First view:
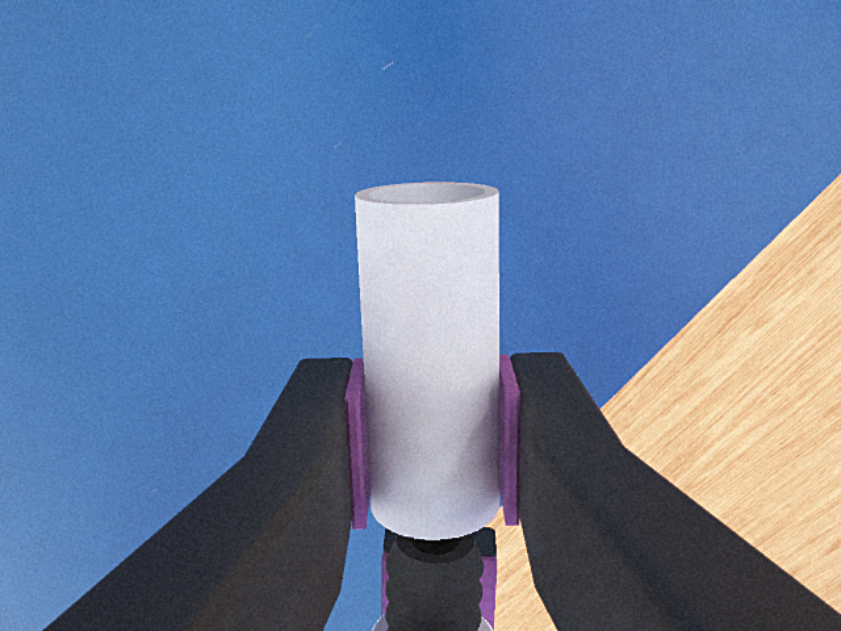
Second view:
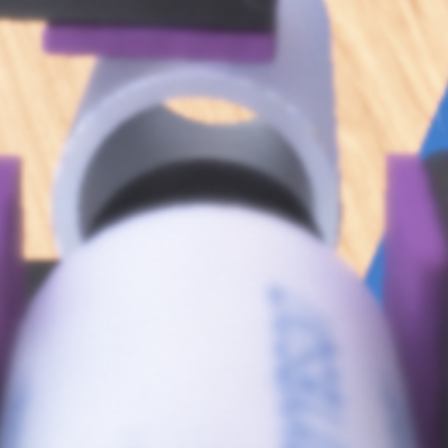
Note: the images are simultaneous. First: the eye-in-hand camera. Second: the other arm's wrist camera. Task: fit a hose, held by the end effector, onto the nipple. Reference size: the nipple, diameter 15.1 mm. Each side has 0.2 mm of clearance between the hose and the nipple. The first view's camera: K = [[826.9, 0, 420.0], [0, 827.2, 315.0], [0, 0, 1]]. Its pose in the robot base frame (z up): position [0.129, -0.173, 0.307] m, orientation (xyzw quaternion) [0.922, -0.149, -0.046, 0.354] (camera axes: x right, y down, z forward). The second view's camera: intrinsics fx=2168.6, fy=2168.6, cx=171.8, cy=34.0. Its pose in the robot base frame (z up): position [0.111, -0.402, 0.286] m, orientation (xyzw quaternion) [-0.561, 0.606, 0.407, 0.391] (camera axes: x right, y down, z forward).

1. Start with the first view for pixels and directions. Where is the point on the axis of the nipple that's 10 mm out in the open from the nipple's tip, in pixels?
(436, 481)
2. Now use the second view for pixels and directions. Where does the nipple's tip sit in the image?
(204, 248)
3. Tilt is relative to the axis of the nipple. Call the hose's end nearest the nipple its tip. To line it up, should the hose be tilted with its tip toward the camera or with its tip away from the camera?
Tilt it 3° with its tip away from the camera.
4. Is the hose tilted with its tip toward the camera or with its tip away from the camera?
It's tilted 3° with its tip toward the camera.
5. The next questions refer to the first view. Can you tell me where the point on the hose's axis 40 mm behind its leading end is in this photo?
(428, 240)
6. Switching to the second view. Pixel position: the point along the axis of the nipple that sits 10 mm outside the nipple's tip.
(203, 190)
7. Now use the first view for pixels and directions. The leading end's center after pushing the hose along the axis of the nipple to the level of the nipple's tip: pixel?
(434, 541)
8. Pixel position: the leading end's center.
(435, 505)
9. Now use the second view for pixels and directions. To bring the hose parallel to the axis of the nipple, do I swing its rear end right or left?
left
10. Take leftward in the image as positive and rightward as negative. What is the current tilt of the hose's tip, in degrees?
3°
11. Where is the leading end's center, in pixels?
(195, 212)
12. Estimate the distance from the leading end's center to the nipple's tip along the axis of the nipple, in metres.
0.0063 m
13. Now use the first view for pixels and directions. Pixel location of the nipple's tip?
(435, 539)
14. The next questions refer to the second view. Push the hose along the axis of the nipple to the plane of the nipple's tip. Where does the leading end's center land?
(195, 250)
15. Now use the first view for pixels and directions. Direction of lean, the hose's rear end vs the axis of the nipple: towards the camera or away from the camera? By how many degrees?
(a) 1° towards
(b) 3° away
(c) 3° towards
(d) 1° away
b
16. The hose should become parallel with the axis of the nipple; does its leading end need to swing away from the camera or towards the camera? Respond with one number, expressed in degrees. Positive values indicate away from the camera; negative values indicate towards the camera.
3
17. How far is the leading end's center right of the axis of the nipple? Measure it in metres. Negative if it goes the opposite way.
-0.0001
